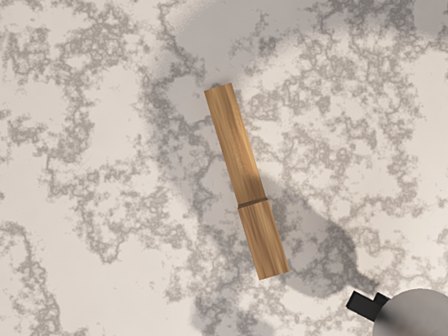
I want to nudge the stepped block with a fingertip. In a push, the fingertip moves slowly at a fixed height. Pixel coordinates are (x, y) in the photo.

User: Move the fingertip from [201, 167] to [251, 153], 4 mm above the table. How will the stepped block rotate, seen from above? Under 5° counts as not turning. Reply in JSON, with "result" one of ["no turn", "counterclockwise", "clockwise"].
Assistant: {"result": "clockwise"}
